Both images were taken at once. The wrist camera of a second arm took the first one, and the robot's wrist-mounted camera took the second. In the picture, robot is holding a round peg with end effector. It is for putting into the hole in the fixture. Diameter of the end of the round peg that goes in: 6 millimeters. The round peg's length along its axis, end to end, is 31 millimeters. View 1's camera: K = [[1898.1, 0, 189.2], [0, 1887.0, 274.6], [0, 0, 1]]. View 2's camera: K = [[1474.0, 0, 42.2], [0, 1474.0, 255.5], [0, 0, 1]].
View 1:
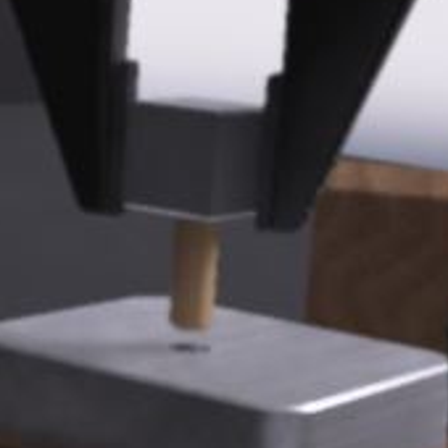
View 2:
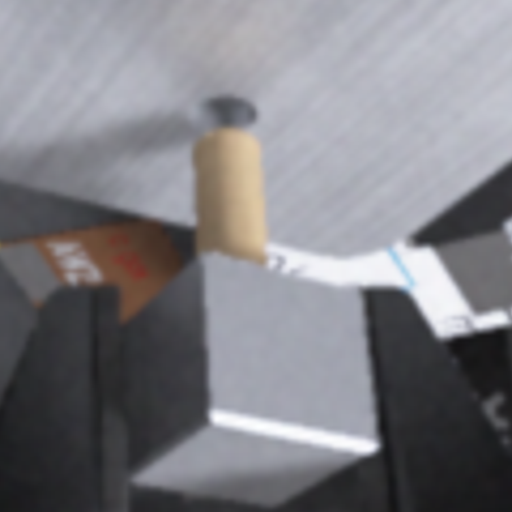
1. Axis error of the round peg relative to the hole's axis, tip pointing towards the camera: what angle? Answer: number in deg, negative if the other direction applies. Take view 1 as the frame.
0.1
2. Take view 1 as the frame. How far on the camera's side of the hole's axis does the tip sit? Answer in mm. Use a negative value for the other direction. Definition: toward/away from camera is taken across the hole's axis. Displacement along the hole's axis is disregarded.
-0.1
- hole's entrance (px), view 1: (188, 347)
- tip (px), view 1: (190, 328)
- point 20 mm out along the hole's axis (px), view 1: (198, 205)
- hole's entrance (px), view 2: (223, 116)
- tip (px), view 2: (225, 140)
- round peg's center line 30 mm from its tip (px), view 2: (244, 453)
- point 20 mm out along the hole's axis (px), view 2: (236, 312)
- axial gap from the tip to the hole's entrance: 2.7 mm
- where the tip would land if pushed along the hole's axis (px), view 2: (223, 115)
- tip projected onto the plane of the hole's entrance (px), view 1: (188, 347)
